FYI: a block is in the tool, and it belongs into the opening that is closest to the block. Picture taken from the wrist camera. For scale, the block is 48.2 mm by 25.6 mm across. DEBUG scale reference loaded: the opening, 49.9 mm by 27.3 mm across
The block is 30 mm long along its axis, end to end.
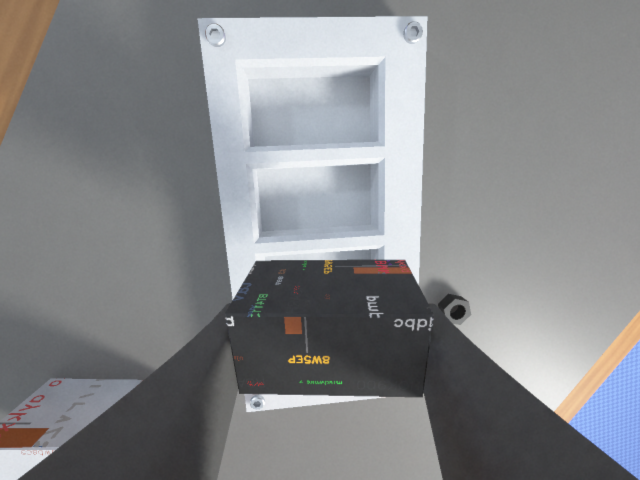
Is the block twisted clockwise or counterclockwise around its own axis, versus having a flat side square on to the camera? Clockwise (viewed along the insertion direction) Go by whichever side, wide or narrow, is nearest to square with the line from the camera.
counterclockwise
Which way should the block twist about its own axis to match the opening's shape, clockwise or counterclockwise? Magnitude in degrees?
counterclockwise, 0.8°
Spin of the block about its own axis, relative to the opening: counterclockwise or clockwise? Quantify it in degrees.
clockwise, 0.8°
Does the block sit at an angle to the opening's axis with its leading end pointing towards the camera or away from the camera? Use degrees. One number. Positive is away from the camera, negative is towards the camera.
-6.4
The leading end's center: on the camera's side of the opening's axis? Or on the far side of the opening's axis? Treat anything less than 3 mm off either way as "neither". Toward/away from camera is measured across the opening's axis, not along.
camera's side
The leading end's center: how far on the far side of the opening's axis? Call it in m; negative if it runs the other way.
-0.006
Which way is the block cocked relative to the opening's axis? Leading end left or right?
right
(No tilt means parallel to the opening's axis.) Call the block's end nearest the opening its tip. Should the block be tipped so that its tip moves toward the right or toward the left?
Its tip should move toward the left.
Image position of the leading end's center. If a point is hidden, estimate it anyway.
(330, 293)
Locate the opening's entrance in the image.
(322, 284)
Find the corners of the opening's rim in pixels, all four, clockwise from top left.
(260, 258), (379, 249), (379, 309), (266, 318)
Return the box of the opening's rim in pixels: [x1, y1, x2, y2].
[260, 249, 379, 318]
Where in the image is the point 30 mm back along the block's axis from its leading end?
(328, 358)
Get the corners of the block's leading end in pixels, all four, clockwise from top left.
(258, 261), (402, 260), (397, 323), (265, 322)
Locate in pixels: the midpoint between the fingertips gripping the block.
(329, 316)
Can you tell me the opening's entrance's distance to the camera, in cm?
12.5 cm
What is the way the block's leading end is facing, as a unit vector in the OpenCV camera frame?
[0.05, -0.37, 0.93]
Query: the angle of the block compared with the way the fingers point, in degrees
13.5°
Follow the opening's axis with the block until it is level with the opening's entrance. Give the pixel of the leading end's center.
(323, 270)
